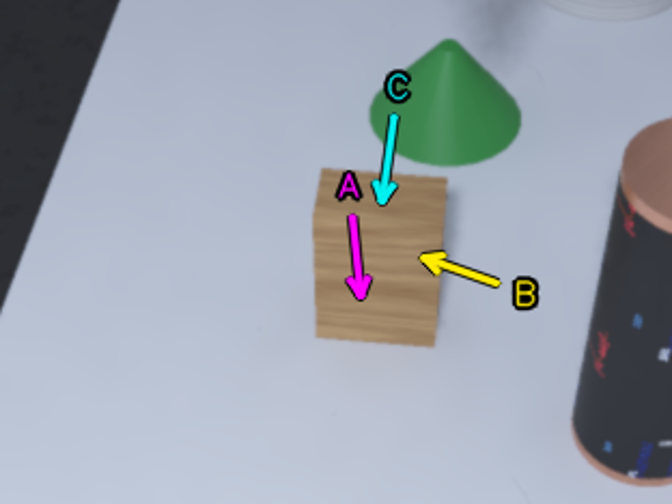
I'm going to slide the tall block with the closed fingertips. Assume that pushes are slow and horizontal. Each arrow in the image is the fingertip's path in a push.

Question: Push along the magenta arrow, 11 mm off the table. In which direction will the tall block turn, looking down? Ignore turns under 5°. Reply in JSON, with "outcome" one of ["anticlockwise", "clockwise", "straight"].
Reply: {"outcome": "anticlockwise"}
